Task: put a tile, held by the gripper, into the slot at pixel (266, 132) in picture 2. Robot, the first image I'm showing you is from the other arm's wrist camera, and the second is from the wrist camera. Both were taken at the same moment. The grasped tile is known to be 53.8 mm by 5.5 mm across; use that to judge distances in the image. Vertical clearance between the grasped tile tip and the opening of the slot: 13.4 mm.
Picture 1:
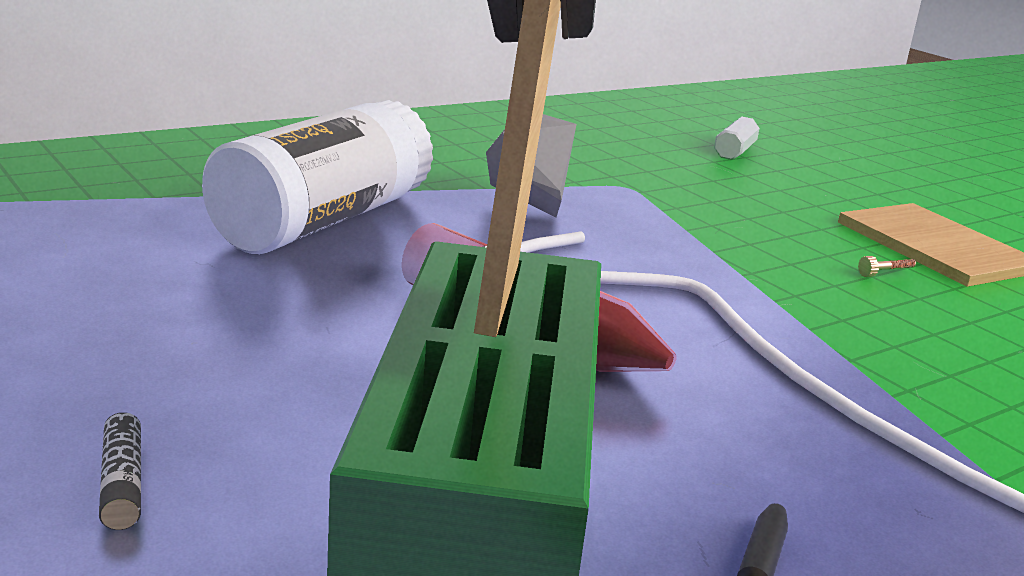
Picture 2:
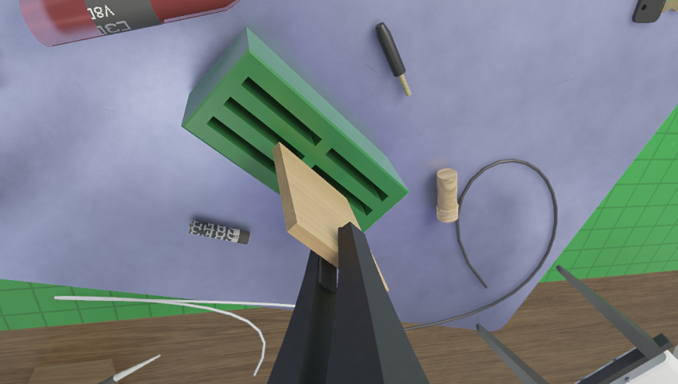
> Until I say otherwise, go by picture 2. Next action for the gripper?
Swing the tile's tail end 5° to the far side, pivoting on its tip. Shift the tile 1.86 cm left and 2.56 cm to the near side. Then guide it straight in.
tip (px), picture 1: (497, 296)
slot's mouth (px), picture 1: (503, 294)
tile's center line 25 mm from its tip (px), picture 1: (511, 206)
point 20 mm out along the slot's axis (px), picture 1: (510, 231)
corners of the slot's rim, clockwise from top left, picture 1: (503, 258), (522, 260), (505, 336), (482, 333)
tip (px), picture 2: (311, 174)
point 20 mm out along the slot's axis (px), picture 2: (269, 147)
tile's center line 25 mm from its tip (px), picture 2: (318, 195)
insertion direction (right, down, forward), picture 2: [-0.21, -0.54, 0.82]
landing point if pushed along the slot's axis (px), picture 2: (307, 163)
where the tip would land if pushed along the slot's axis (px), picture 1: (493, 341)
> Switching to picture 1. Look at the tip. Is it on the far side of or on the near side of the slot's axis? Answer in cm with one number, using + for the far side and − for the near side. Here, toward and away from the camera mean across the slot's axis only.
-3.15
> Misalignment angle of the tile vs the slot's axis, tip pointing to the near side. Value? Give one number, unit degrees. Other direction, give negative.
3
